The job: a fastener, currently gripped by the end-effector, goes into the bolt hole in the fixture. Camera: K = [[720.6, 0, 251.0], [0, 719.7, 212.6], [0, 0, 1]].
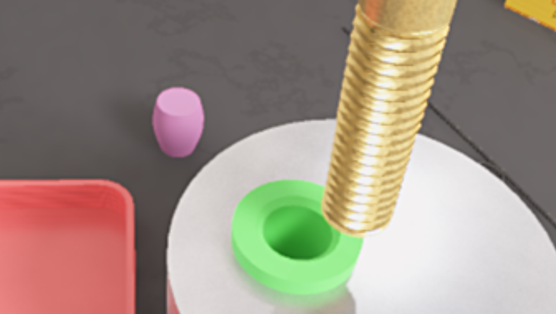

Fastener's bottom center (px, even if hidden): [356, 211]
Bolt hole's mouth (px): [298, 227]
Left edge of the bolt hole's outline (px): [264, 218]
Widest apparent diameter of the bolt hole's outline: 72 px
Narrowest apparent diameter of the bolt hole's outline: 54 px
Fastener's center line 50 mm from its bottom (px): [393, 54]
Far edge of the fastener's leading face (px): [361, 189]
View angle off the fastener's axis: 45°
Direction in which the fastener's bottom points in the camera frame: [-0.06, 0.69, 0.73]
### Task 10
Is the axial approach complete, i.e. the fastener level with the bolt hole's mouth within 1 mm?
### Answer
No
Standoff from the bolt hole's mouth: 13 mm
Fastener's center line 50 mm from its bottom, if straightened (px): [404, 61]
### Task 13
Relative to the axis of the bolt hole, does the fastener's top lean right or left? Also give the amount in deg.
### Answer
Left, 3°
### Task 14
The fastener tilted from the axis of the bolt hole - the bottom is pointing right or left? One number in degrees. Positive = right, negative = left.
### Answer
3
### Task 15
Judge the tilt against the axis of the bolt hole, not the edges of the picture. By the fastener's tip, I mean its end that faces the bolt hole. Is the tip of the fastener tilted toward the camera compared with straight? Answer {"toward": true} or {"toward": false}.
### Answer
{"toward": true}
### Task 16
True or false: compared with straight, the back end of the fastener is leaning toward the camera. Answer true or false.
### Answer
false
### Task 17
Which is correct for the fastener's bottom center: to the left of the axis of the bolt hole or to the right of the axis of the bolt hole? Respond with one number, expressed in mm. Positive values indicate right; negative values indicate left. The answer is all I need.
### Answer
14
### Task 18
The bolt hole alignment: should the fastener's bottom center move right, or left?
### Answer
Left
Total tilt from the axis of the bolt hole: 4°
